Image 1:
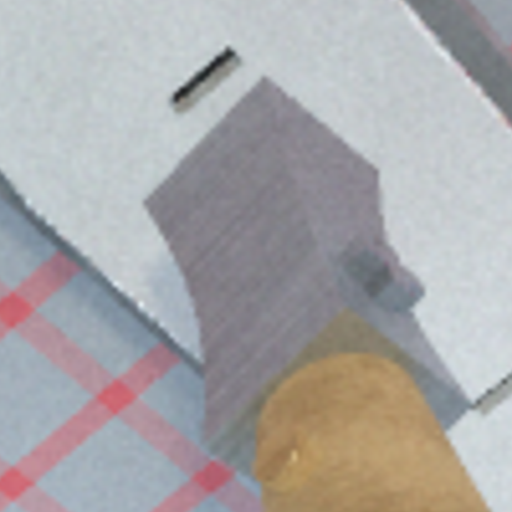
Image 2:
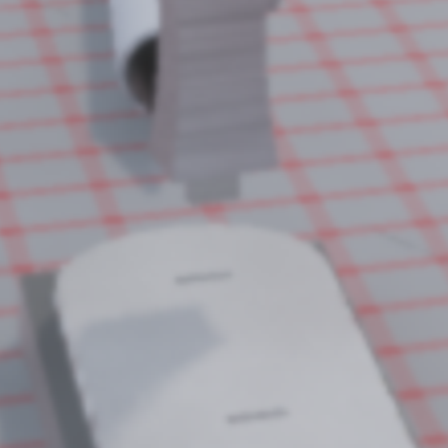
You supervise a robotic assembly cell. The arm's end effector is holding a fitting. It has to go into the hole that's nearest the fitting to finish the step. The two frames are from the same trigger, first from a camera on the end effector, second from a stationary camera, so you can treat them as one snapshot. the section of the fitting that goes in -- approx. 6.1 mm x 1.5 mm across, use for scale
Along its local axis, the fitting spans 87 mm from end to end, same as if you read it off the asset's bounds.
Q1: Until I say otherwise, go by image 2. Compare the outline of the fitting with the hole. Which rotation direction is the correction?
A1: Clockwise
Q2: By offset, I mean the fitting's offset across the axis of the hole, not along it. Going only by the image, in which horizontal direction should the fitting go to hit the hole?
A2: Leftward
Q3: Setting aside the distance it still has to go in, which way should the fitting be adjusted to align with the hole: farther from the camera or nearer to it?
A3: Farther
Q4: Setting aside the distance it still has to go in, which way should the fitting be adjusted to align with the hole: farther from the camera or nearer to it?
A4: Farther
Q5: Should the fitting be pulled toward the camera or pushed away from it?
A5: pushed
